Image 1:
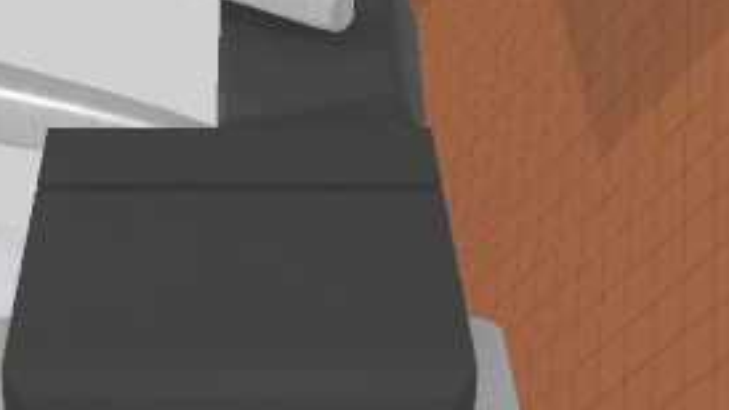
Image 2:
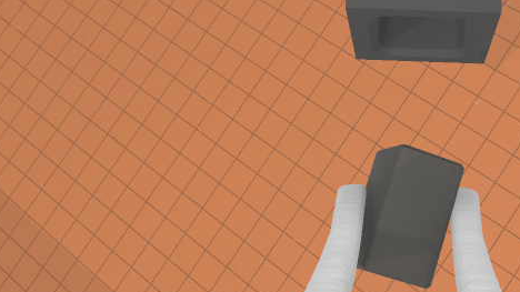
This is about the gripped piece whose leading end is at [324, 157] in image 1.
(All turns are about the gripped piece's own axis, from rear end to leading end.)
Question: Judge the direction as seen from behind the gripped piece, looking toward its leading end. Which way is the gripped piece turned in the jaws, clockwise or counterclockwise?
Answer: clockwise
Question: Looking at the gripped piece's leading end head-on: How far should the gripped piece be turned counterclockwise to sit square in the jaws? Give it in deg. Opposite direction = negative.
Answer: -18
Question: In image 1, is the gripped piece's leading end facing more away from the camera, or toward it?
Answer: toward
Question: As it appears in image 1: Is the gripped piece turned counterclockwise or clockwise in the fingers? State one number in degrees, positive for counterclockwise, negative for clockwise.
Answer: 18
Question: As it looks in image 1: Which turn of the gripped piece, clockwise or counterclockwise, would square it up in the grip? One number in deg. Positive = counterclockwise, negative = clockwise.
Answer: -18
